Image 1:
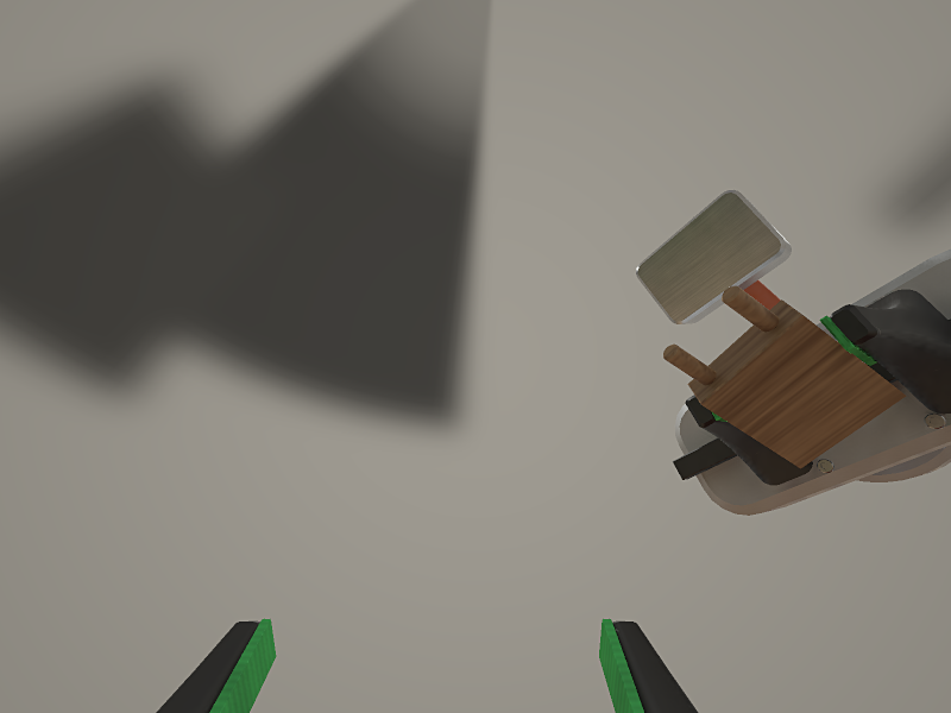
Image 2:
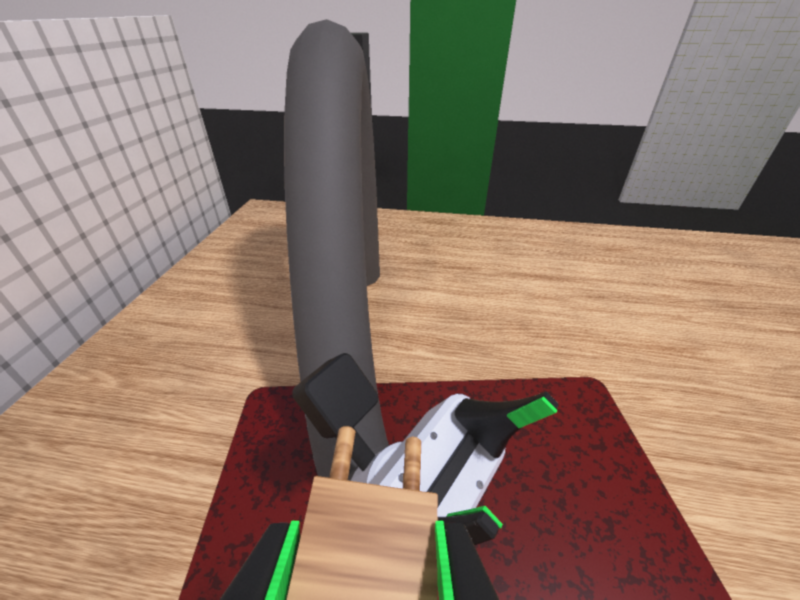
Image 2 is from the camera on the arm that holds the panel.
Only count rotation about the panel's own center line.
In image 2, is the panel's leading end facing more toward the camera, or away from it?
away

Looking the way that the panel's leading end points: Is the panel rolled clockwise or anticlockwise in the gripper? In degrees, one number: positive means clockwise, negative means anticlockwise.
10.6
